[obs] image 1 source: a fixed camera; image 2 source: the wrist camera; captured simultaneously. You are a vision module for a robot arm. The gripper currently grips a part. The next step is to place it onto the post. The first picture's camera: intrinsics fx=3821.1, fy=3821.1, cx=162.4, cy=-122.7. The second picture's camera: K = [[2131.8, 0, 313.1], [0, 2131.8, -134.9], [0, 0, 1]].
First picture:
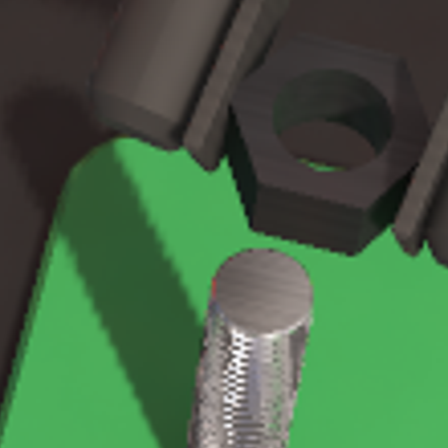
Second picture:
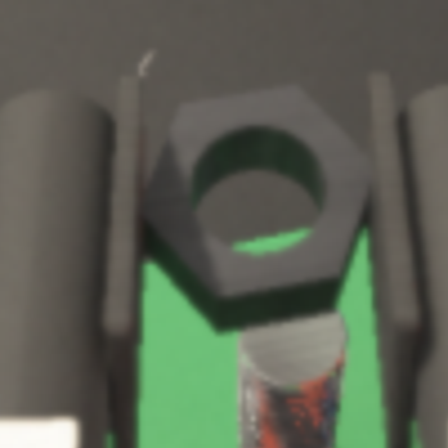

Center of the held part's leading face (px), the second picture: (257,231)
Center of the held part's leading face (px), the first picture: (322,171)
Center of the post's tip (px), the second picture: (293,334)
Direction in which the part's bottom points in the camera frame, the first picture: [-0.07, 0.59, 0.81]
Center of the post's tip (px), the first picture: (263,290)
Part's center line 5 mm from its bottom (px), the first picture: (329,133)
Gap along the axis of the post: 19 mm
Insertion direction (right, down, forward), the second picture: [-0.03, 0.53, 0.84]

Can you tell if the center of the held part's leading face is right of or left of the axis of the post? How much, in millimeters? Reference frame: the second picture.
Left, 3 mm

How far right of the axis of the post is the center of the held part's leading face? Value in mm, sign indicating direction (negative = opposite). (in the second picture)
-3
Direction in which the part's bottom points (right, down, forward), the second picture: [-0.03, 0.53, 0.84]
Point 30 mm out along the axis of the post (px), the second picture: (305,158)
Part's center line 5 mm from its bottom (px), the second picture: (257,199)
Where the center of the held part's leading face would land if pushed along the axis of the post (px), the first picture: (297,305)
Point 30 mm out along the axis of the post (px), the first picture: (301,70)
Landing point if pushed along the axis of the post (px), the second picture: (255,335)

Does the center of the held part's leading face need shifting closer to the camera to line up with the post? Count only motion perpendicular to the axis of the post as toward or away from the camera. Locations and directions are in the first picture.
No

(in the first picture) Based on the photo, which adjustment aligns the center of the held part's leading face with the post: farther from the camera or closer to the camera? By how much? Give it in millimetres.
Farther, 1 mm
